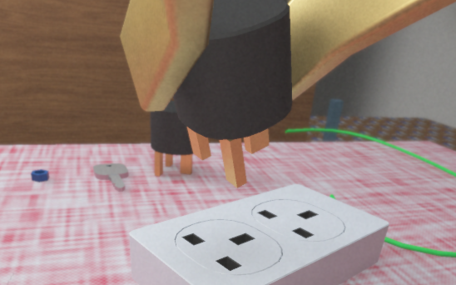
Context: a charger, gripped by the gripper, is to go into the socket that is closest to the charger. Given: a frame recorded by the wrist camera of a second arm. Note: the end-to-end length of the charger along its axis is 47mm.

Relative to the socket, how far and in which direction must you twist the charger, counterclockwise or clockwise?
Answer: Twist it 7° counterclockwise.
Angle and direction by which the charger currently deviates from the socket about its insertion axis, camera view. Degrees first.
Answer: 7° clockwise
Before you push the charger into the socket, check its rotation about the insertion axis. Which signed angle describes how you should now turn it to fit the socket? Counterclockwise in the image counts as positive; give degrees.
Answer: +7°
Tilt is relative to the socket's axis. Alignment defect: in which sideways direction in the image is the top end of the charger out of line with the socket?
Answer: Left
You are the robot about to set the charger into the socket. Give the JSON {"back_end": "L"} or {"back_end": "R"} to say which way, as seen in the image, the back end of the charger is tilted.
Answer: {"back_end": "L"}
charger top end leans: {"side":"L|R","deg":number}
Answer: {"side":"L","deg":11}
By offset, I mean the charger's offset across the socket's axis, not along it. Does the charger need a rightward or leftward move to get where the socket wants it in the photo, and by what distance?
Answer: Leftward, 1.7 mm
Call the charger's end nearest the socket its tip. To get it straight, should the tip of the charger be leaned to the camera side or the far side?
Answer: Lean it 17° to the camera side.
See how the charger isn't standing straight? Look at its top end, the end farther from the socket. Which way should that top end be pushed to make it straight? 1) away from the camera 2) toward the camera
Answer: 1
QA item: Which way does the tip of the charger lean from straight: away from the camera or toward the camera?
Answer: The tip leans 17° away from the camera.
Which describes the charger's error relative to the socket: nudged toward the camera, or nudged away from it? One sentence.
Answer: It's nudged toward the camera.
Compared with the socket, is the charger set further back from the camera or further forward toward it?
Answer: Further forward
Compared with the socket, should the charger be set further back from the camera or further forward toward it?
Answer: Further back
